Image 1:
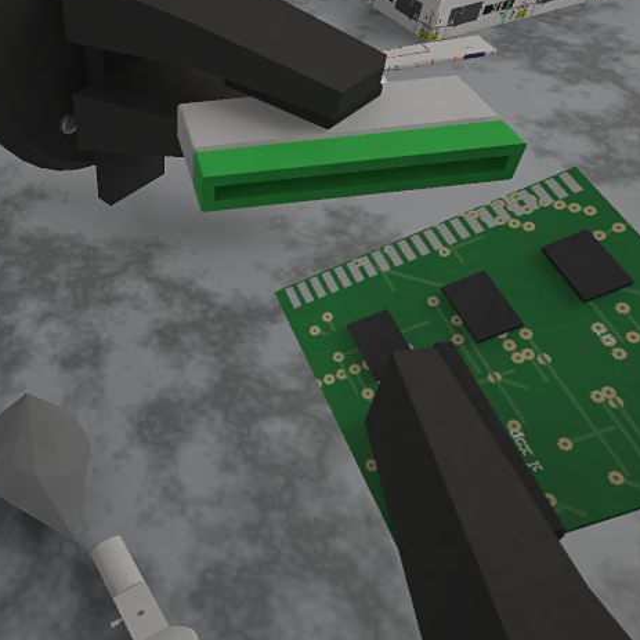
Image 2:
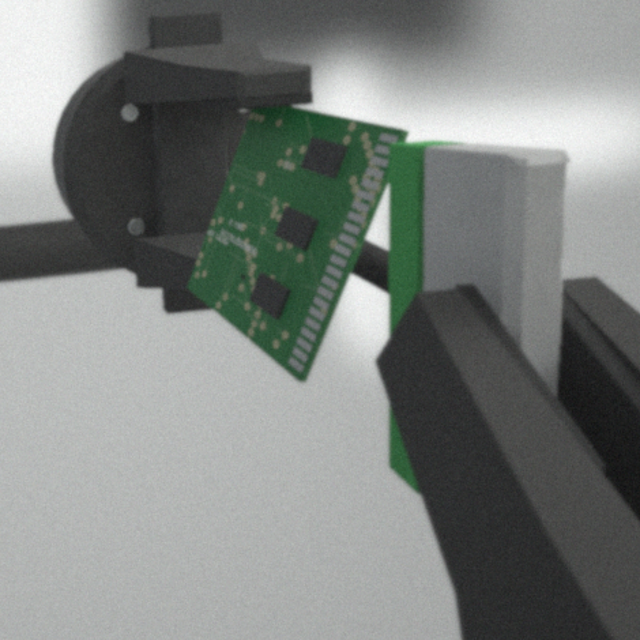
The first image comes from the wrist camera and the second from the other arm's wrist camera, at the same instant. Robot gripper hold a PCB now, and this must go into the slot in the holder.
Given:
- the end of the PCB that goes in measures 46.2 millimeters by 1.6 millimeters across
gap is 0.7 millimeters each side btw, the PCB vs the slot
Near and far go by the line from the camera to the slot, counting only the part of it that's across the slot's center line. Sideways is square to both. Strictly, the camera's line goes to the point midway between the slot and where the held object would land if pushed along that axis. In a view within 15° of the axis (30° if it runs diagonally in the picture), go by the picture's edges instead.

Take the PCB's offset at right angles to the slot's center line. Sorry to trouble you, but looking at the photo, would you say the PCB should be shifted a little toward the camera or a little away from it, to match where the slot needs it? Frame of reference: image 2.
away
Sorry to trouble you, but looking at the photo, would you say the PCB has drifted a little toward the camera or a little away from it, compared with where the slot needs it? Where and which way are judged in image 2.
toward
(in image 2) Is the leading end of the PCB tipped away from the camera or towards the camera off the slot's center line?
away
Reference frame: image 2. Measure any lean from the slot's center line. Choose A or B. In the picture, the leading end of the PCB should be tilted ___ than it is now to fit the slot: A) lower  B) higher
B
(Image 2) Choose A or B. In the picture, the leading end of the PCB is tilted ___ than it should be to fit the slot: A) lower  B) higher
A
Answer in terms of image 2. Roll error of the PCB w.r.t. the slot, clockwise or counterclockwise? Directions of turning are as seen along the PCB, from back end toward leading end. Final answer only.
counterclockwise
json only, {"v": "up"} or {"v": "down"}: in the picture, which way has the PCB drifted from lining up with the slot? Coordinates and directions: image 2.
{"v": "up"}
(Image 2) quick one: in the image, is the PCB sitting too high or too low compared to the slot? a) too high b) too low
a
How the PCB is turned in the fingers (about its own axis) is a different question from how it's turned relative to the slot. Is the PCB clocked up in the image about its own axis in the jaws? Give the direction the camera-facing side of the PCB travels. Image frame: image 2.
yes
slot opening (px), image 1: x=361, y=178
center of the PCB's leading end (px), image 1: x=418, y=234
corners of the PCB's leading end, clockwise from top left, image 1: x=276, y=290, x=572, y=166, x=569, y=173, x=278, y=294
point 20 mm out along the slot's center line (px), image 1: x=415, y=263
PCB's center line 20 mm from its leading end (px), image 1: x=495, y=347
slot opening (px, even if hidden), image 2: x=411, y=310
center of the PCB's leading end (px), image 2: x=353, y=261
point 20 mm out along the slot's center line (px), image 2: x=344, y=276
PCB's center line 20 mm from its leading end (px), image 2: x=281, y=226
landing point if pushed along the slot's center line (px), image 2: x=390, y=278
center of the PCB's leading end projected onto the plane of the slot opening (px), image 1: x=389, y=191
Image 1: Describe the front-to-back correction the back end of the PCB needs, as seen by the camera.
Leaning toward the camera
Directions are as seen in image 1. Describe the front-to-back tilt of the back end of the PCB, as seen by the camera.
Leaning away from the camera
